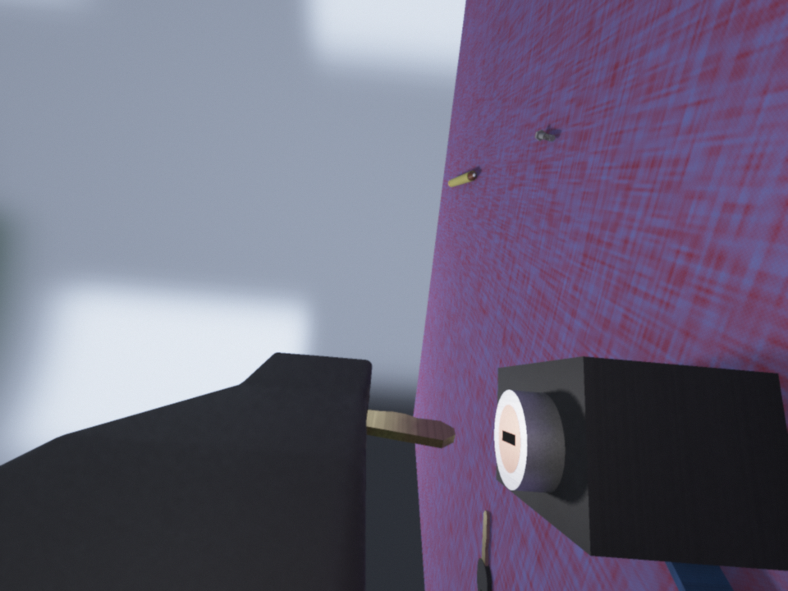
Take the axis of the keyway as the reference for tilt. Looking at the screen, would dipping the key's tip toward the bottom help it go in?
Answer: No
